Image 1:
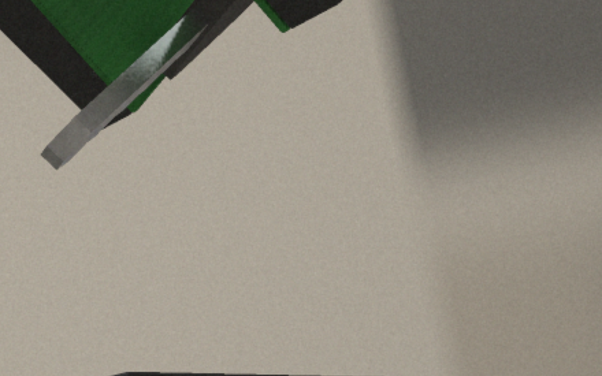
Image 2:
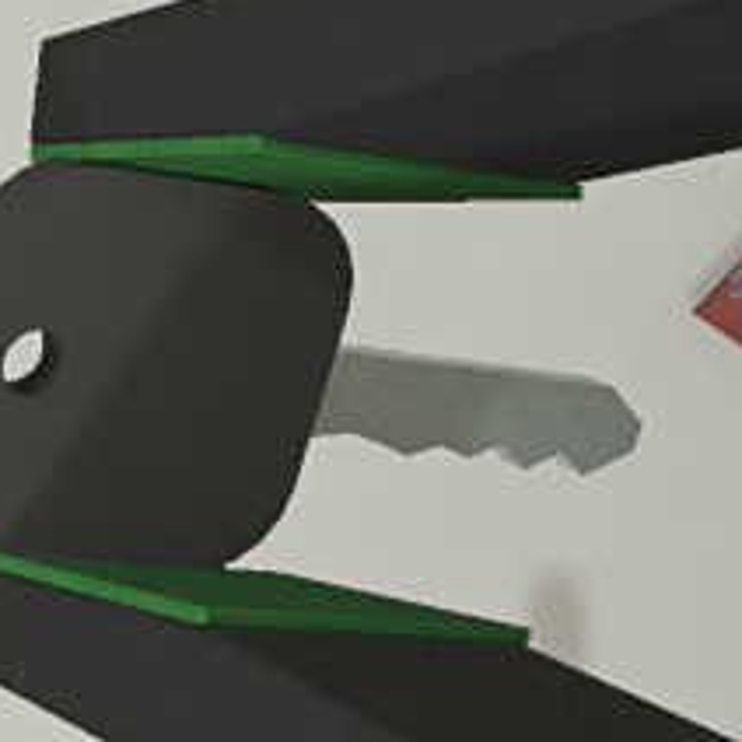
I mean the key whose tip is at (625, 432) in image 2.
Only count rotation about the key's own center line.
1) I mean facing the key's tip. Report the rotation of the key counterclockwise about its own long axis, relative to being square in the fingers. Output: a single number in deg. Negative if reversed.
14
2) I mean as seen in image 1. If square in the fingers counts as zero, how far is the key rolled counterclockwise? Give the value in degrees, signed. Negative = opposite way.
14
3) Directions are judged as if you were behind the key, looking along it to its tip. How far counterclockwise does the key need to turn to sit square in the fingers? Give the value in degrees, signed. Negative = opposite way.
14
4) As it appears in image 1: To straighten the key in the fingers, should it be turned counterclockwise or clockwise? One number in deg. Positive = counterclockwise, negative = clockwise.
-14
